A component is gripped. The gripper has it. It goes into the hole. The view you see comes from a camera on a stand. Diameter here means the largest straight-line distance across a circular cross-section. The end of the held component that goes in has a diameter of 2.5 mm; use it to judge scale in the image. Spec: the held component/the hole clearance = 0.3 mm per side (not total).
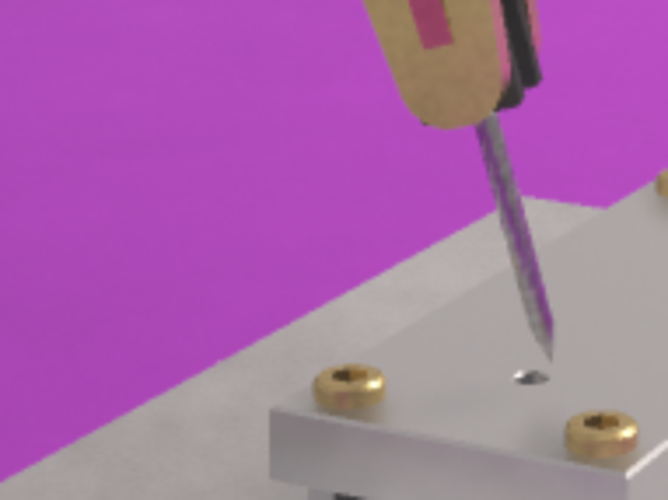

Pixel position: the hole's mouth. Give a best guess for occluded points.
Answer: (531, 377)

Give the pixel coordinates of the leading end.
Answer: (551, 360)

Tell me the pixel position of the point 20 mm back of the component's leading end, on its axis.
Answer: (498, 166)

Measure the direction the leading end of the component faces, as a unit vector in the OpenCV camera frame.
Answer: [0.24, 0.96, 0.14]

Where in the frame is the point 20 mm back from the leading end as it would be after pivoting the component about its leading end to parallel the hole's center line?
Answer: (552, 162)

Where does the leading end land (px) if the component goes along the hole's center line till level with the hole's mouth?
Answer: (551, 388)

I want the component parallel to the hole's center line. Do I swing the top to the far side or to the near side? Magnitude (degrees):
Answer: Near side, 4°

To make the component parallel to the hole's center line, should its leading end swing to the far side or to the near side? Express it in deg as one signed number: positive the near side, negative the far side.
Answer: -4

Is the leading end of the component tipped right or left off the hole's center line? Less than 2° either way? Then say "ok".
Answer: Right

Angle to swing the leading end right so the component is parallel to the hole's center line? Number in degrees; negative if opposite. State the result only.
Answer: -15

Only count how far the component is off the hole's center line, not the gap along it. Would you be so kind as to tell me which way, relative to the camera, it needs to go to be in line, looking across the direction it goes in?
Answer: Away from the camera

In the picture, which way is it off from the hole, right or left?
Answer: right
